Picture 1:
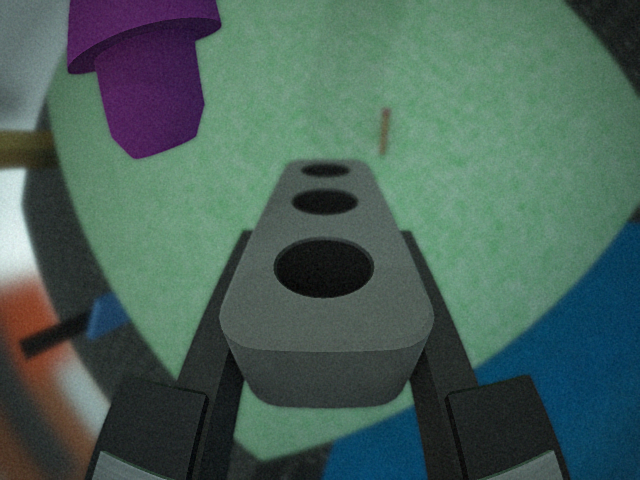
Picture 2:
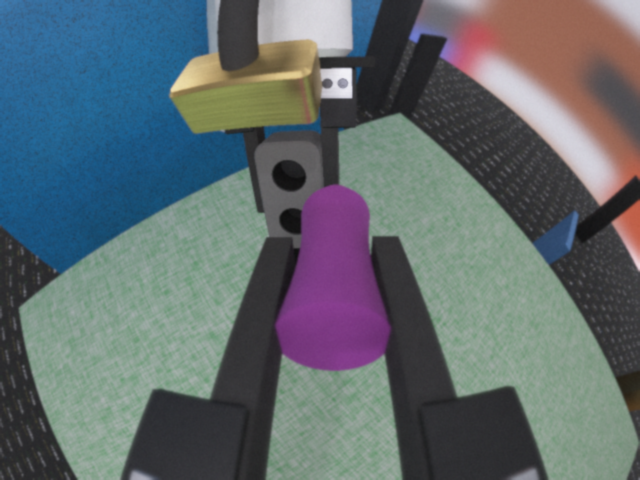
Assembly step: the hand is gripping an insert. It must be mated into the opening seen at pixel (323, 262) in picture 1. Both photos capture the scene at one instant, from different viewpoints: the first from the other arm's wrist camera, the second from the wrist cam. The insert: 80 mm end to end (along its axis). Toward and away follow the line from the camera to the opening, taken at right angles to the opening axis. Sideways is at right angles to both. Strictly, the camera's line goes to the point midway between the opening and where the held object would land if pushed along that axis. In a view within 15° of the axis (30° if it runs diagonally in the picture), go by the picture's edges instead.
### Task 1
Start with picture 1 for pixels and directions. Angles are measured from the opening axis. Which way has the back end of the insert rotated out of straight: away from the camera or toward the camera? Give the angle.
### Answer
Toward the camera, 2°
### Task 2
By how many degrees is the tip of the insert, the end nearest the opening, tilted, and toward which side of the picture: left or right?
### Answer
5° to the right
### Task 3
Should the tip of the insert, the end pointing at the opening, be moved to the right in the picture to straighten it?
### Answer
No
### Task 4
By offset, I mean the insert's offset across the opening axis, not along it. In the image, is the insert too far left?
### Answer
Yes
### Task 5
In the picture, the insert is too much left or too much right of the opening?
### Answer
Too much left
